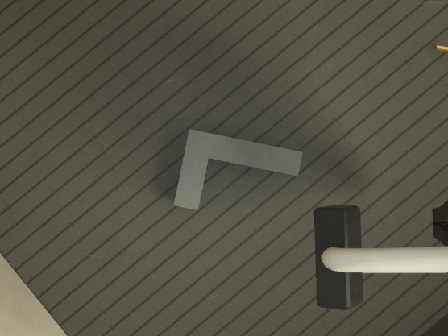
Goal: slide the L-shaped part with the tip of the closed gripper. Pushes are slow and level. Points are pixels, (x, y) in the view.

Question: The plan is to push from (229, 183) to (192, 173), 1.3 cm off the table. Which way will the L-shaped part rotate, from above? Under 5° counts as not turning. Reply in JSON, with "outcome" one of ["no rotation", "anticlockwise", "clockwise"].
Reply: {"outcome": "clockwise"}
